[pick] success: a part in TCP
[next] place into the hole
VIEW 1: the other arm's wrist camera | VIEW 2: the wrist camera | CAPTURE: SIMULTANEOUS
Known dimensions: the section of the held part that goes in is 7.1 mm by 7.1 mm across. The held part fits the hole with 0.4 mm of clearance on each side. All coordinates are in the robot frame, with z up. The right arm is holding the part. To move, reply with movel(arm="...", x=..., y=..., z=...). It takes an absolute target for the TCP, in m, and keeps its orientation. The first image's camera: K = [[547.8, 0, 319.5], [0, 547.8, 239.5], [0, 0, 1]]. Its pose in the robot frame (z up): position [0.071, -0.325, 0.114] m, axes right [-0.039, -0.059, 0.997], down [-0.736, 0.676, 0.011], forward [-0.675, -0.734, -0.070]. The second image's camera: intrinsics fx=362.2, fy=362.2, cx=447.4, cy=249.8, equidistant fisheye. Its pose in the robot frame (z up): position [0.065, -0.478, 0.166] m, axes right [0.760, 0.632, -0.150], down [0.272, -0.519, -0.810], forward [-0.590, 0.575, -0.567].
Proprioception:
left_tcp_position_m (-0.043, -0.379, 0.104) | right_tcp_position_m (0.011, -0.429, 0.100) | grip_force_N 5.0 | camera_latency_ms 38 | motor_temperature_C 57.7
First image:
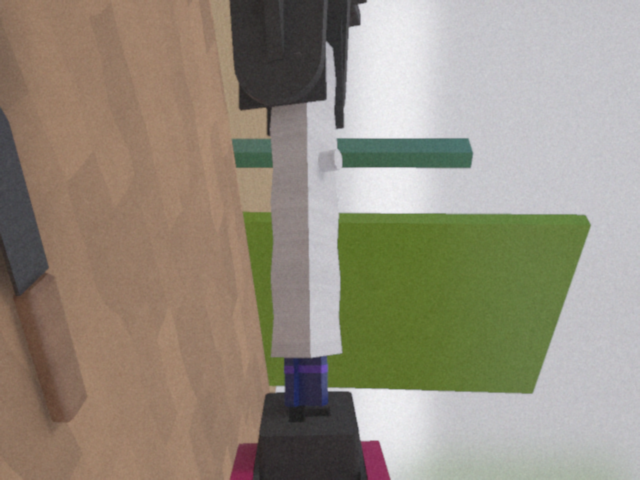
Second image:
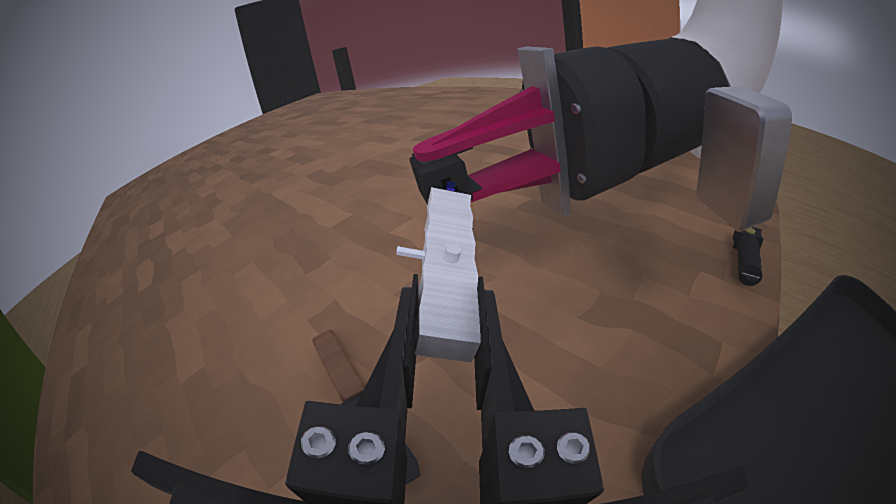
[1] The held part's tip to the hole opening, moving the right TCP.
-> movel(arm="right", x=0.010, y=-0.428, z=0.100)

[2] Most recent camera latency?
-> 38 ms
